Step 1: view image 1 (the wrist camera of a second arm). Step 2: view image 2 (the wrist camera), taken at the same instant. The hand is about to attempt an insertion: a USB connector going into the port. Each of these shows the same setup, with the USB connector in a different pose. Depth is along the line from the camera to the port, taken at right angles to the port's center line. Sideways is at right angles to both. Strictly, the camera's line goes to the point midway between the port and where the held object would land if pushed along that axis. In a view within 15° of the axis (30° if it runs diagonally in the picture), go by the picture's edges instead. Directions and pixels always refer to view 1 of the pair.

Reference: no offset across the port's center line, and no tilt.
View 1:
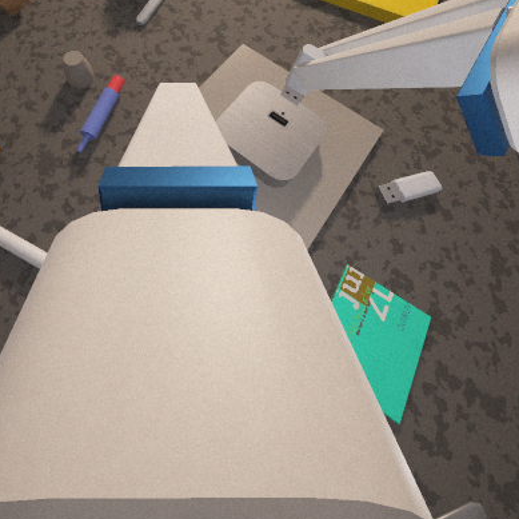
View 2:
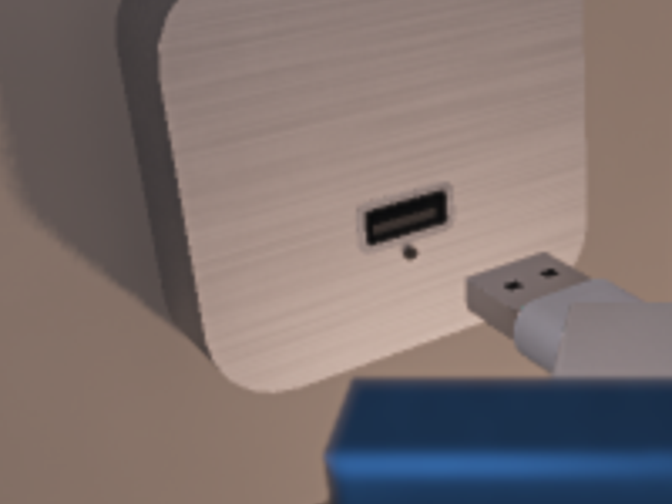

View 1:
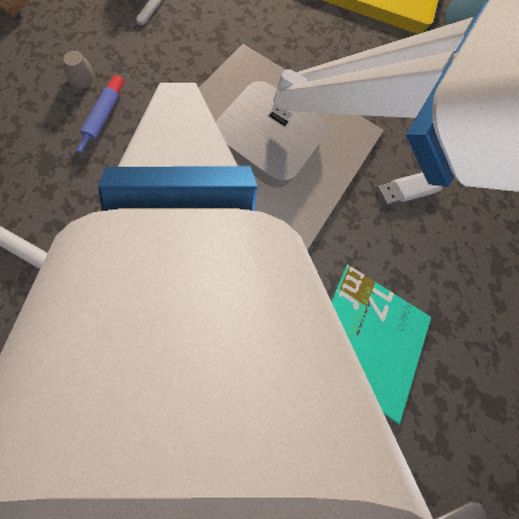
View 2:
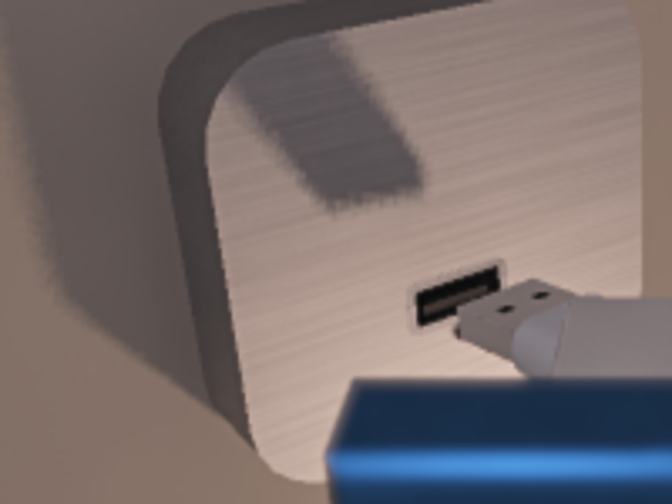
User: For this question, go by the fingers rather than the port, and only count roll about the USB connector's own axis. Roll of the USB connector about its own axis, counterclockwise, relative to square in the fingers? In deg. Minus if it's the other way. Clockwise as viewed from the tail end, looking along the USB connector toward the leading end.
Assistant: 0
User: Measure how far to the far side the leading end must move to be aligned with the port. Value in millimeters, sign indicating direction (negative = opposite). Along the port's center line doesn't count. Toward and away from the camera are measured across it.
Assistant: +2
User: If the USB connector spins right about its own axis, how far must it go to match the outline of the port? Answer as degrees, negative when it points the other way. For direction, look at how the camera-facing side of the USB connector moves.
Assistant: 0
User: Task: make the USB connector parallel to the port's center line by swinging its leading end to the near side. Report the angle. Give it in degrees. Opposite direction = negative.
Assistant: +6
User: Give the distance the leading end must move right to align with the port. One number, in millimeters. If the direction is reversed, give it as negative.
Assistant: 0
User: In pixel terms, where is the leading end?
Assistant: (281, 113)
